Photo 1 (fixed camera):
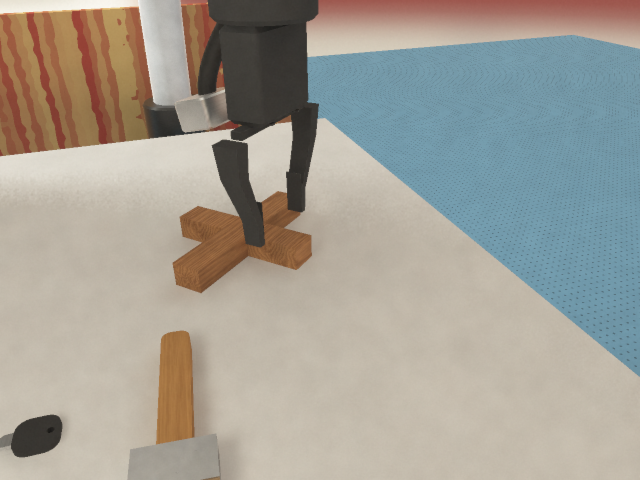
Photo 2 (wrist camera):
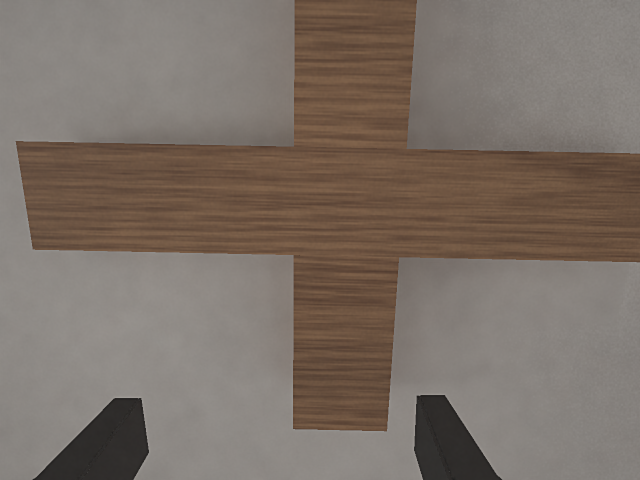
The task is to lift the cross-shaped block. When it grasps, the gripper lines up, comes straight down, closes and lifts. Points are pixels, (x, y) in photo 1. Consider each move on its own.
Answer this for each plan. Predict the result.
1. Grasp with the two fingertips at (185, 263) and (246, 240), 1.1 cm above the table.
A finger hits the cross-shaped block on the way in.
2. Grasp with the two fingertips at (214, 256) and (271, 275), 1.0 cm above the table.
A finger hits the cross-shaped block on the way in.
